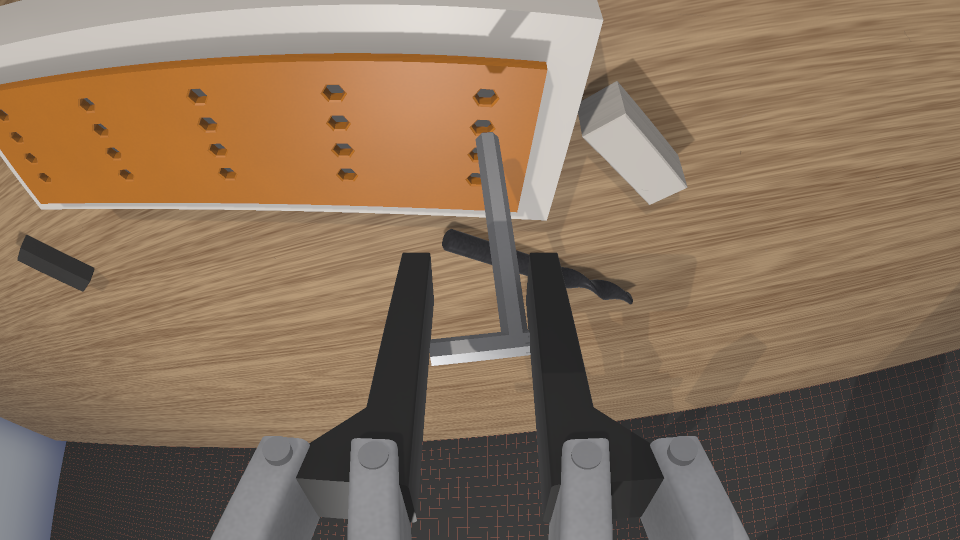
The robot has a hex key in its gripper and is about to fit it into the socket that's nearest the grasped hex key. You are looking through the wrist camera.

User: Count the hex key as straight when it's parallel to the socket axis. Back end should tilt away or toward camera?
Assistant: toward
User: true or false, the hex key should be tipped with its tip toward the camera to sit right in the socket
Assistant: false
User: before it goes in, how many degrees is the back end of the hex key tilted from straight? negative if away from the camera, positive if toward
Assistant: -11°
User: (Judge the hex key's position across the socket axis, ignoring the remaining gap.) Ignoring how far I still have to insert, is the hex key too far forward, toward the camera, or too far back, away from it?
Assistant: It's too far forward.
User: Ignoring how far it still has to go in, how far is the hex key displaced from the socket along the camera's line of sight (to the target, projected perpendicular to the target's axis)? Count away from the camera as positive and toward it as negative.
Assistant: -0.9 mm
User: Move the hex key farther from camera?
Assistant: Yes
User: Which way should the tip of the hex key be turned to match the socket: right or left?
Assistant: Right
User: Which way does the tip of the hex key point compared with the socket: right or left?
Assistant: Left
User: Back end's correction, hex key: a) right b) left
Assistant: b
